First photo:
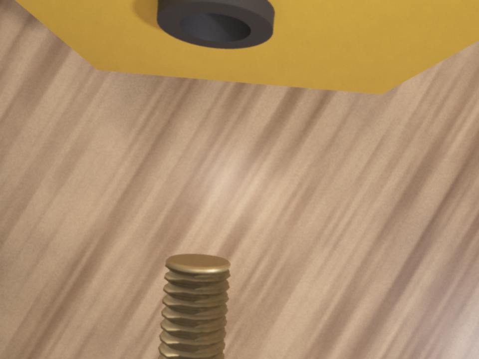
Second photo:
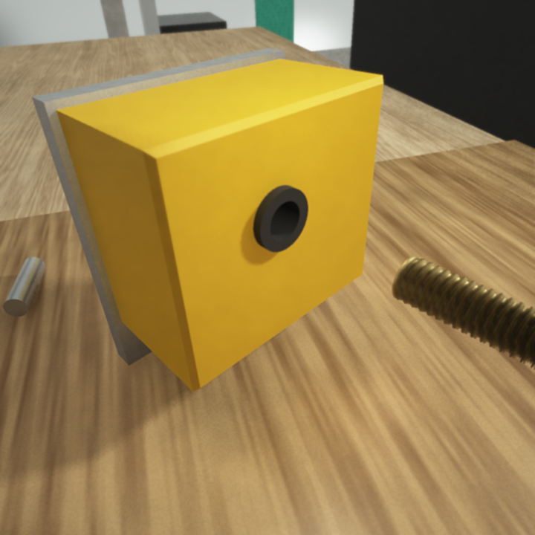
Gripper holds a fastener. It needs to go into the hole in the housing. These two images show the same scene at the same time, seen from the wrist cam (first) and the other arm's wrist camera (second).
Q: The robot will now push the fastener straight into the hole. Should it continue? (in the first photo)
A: Yes. It's lined up and straight, so slide it straight in.
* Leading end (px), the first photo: (198, 259)
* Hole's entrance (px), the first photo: (215, 28)
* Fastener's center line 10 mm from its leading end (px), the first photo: (194, 315)
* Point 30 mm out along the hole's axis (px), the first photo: (202, 195)
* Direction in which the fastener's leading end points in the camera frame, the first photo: [0.08, -1.00, 0.00]
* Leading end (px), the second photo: (404, 276)
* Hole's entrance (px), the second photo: (285, 221)
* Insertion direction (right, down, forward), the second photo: [-0.68, -0.40, 0.61]
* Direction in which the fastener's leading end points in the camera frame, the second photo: [-0.69, -0.40, 0.61]
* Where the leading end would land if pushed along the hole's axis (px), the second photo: (285, 220)
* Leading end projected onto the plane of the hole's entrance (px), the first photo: (216, 28)
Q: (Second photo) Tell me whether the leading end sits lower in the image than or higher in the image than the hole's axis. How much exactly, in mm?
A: 0.3 mm higher
